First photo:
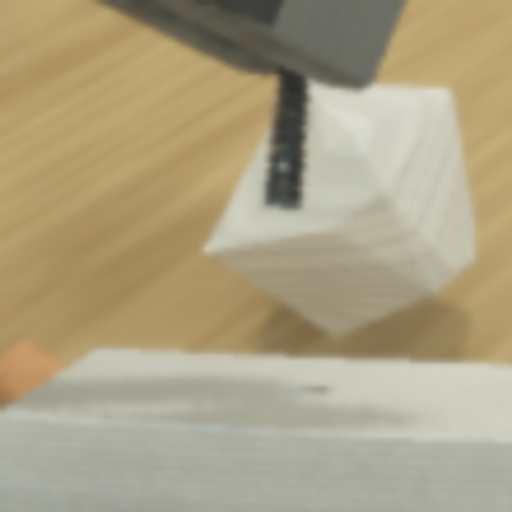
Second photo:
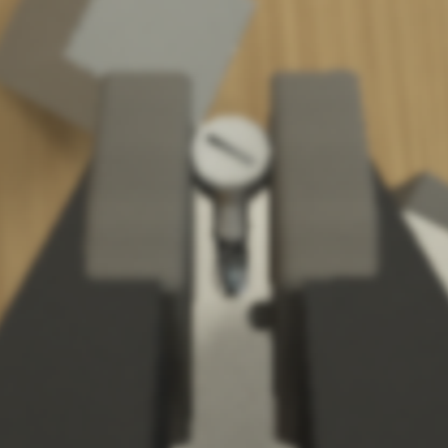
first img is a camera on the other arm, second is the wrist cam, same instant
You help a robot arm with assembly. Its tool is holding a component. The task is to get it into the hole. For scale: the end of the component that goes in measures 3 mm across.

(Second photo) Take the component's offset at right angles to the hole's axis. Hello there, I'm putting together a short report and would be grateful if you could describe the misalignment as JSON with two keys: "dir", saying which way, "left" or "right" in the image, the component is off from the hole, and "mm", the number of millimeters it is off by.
{"dir": "left", "mm": 1.8}

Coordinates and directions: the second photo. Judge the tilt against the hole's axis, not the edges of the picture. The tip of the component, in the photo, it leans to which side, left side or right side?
left

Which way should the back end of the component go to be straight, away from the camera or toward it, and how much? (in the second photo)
Away from the camera, 2 degrees.

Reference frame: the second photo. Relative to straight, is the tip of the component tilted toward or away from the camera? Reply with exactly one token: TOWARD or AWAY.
AWAY

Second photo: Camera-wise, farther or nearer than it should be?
Nearer

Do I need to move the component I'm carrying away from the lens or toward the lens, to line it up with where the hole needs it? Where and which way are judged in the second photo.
I need to move it away from the lens.

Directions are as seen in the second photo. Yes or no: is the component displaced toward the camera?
Yes
